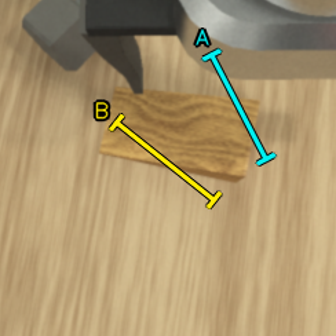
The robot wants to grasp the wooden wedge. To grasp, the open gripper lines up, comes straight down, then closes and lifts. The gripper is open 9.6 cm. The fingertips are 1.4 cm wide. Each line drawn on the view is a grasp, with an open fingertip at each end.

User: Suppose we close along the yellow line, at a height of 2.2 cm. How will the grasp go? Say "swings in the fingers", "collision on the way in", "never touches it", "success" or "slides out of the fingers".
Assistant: slides out of the fingers
